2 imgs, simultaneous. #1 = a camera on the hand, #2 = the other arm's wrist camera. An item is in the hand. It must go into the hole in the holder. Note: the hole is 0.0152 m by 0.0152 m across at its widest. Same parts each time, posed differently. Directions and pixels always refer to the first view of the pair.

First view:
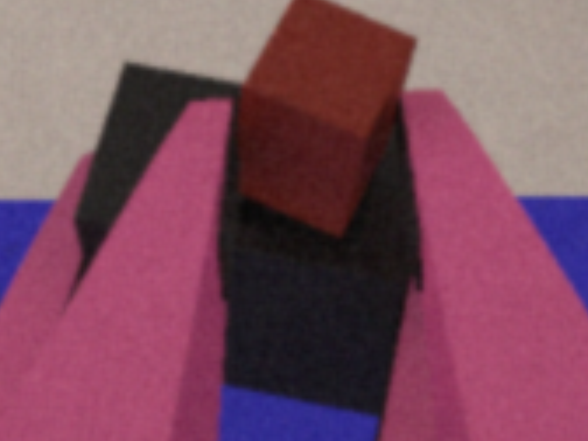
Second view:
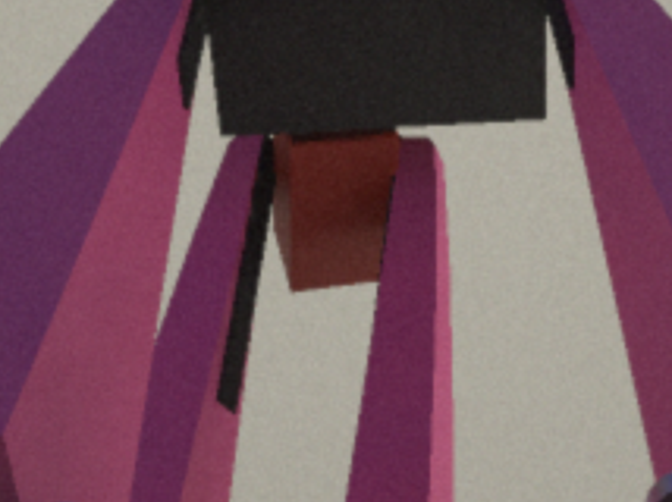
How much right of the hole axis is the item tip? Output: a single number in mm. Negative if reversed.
0
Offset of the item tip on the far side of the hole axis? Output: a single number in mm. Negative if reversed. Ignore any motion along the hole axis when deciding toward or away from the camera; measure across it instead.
0
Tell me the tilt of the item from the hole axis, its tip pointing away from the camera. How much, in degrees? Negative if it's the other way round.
1
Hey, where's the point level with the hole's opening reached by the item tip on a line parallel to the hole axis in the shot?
(309, 181)
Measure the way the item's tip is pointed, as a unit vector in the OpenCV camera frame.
[-0.10, 0.49, 0.87]

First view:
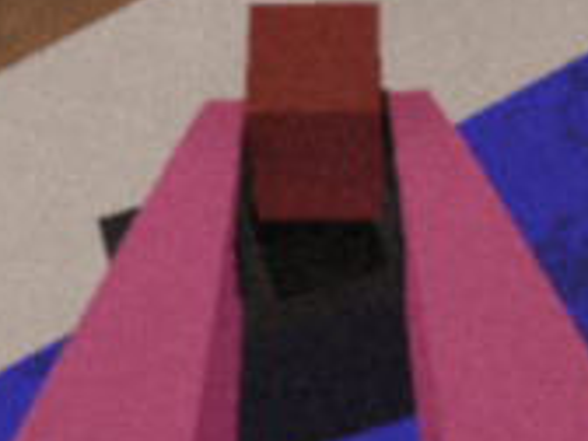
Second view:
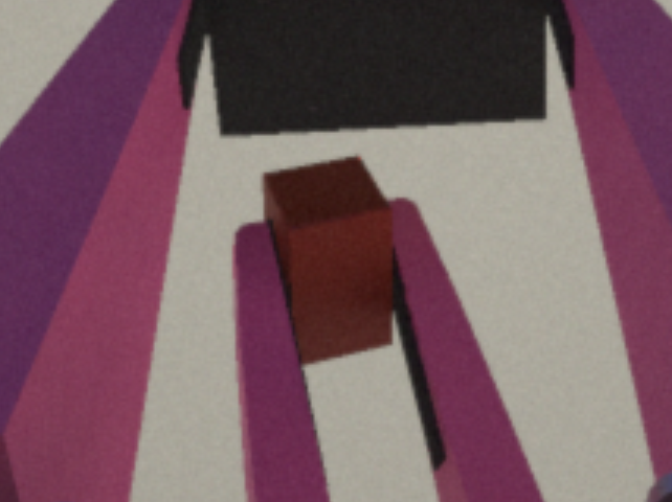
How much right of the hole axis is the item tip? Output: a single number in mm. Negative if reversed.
2
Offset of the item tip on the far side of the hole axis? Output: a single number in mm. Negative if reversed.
0
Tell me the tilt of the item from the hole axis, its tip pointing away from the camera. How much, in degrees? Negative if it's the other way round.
0
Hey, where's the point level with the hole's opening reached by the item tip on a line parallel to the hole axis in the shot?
(331, 229)
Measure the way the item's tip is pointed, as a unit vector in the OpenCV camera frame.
[0.05, 0.51, 0.86]

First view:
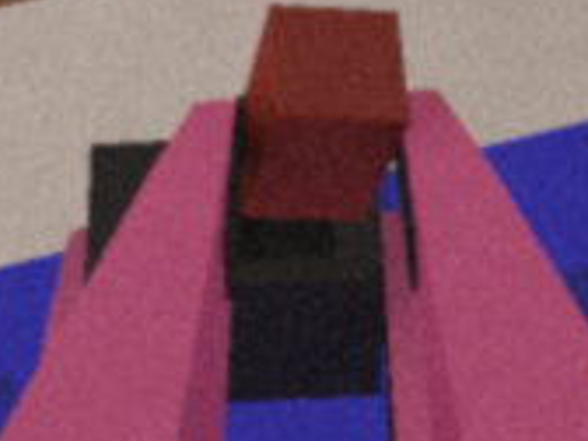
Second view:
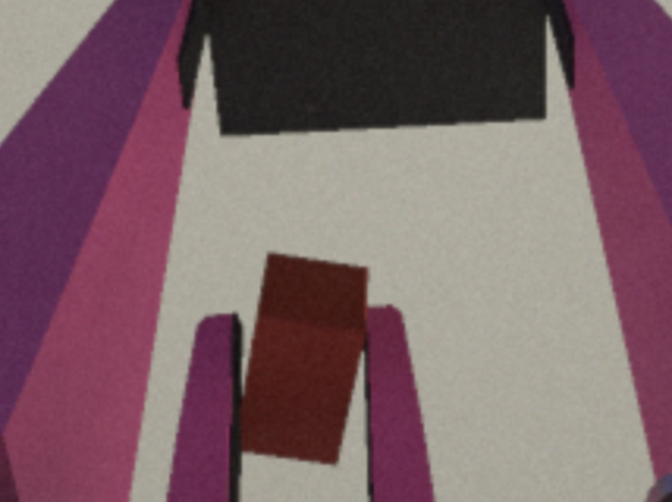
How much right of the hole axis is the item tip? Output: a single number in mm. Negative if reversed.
3
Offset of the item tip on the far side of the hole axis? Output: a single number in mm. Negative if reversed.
-9
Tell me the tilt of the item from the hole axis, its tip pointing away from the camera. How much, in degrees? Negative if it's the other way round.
2
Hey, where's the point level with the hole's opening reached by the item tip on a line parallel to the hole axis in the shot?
(309, 262)
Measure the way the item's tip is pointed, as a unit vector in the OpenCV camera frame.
[-0.18, 0.48, 0.86]
